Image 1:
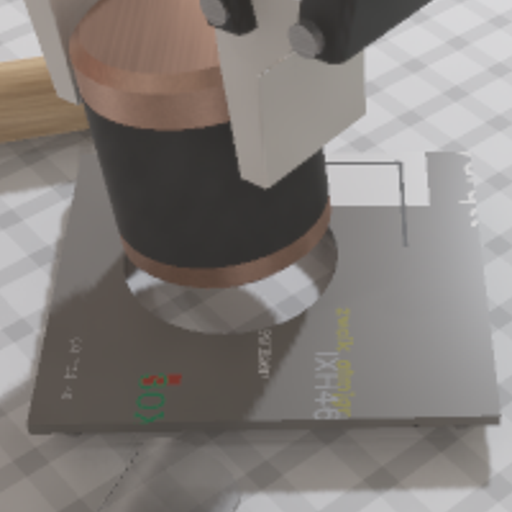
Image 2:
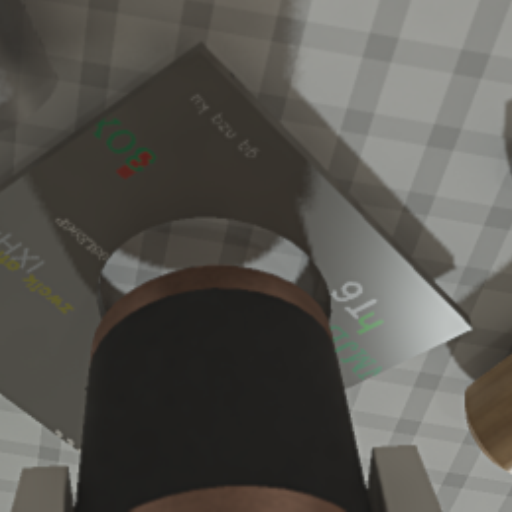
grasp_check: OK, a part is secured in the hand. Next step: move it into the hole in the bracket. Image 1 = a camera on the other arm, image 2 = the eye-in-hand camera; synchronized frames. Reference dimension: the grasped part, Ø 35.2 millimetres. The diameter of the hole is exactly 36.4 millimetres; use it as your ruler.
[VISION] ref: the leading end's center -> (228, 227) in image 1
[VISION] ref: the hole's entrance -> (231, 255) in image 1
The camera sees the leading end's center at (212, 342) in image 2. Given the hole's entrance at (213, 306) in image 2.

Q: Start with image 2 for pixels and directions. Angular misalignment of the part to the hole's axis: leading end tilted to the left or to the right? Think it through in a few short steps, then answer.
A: Leading end at (212, 342)
20 mm back along its center line: (220, 478)
If it were straight, that would be at (201, 478)
The difference has a component of 18.6 px to the right
At about 7.98 px/mm, that's 18.6 / 7.98 = 2.3 mm
Its tail end leans asin(2.3 / 20) = 7° that way, so its leading end points to the left
Final answer: left
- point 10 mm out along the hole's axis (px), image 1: (227, 211)
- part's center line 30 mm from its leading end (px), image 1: (196, 72)
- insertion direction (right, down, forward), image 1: [-0.03, 0.68, 0.73]
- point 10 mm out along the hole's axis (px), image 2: (208, 363)
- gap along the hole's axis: 6.2 mm
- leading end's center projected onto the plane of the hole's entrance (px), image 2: (214, 307)
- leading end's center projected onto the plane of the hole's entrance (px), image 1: (231, 254)
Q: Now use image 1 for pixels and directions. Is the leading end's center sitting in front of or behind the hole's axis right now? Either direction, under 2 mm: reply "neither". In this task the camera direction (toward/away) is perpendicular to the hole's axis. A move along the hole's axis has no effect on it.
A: neither
